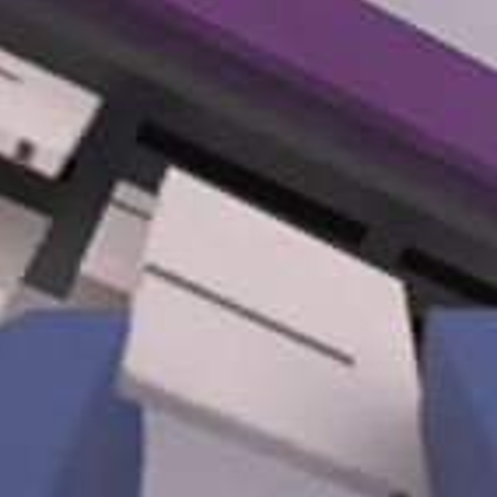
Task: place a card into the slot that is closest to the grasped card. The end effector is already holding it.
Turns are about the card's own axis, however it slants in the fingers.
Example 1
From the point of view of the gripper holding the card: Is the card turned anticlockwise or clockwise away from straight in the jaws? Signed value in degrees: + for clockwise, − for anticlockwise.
28

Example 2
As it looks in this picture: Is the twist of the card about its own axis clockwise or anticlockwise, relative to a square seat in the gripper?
clockwise
